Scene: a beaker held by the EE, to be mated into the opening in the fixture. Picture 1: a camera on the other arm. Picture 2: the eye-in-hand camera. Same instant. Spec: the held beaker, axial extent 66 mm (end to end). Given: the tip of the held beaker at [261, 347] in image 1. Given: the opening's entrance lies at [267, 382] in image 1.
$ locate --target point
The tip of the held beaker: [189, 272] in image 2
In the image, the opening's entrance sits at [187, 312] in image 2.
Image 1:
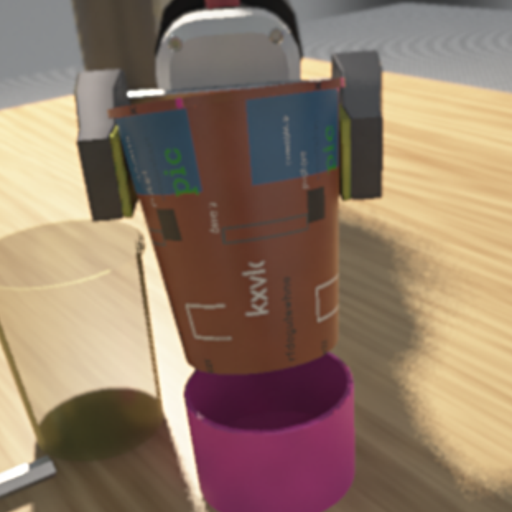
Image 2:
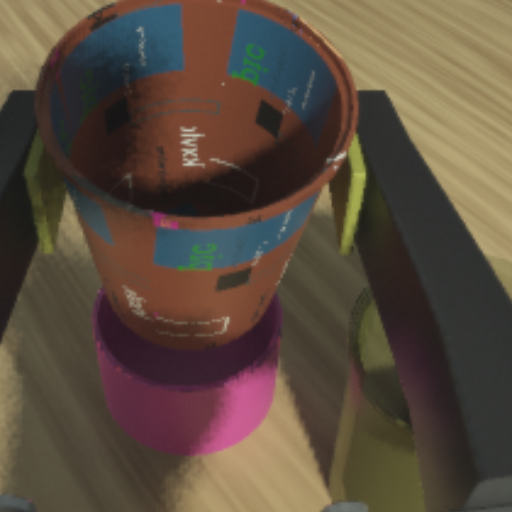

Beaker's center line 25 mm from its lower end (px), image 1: [249, 258]
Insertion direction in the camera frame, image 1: [0.07, 0.82, 0.57]
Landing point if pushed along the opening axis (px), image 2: [190, 306]

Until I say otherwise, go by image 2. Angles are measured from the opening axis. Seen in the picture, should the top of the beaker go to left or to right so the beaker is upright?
left

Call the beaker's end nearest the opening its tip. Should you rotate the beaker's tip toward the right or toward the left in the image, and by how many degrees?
Toward the right, 2°
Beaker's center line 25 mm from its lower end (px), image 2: [191, 216]

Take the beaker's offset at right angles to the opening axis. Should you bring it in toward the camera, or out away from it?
In toward the camera

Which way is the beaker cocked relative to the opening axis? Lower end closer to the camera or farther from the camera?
Farther
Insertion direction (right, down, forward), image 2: [-0.01, 0.82, 0.57]
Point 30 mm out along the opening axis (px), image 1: [258, 289]
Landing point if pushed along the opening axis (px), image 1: [265, 387]

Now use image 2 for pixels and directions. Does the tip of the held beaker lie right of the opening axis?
Yes

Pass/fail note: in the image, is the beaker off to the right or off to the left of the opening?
Off to the right
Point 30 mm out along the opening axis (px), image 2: [184, 230]

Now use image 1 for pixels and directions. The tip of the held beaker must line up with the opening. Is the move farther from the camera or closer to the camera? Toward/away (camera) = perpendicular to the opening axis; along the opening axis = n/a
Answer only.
Farther

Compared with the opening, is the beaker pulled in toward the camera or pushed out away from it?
Pulled in
